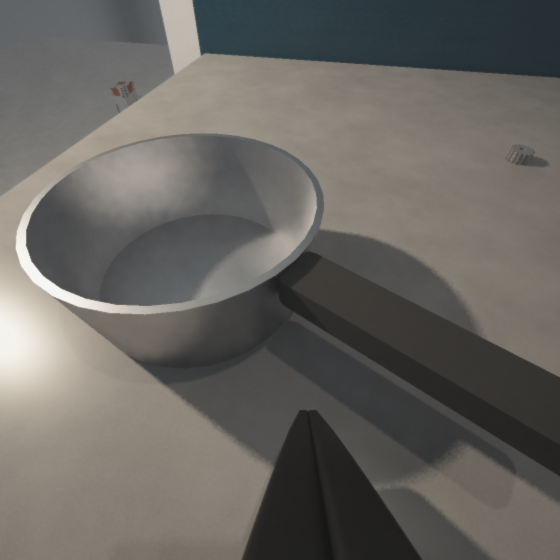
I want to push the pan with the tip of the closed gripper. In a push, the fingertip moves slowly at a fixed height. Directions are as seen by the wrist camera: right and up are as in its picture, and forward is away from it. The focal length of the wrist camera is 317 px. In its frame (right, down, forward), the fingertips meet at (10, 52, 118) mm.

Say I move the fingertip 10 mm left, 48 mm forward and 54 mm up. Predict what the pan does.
It slides, and turns counterclockwise by about 15° (seen from above).

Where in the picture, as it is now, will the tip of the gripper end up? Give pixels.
(280, 276)

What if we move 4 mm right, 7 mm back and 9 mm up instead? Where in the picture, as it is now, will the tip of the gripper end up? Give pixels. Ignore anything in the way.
(321, 403)

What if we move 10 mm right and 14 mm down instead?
(334, 458)

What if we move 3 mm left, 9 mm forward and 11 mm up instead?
(299, 382)

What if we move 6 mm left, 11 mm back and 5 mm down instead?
(291, 451)
